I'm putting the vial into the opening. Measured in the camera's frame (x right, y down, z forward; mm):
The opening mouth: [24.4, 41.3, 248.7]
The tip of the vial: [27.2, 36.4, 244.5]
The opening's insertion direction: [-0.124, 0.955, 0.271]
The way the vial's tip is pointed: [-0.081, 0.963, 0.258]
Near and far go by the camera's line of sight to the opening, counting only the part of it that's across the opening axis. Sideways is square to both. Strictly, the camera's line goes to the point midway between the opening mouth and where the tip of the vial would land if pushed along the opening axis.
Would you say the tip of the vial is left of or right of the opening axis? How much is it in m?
0.0025 m right
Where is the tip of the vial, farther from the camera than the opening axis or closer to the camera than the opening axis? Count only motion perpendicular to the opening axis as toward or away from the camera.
closer
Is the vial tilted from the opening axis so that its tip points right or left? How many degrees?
2.6 degrees right
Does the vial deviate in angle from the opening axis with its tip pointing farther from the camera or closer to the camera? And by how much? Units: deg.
0.4 degrees closer
